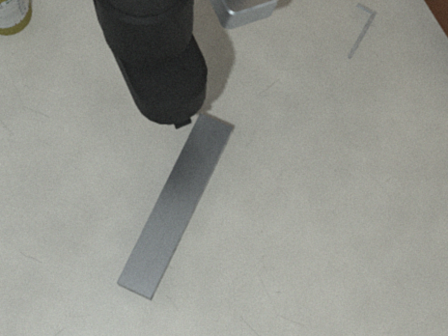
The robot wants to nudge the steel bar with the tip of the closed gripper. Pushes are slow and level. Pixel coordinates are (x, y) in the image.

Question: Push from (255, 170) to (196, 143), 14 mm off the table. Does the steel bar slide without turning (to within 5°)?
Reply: No.
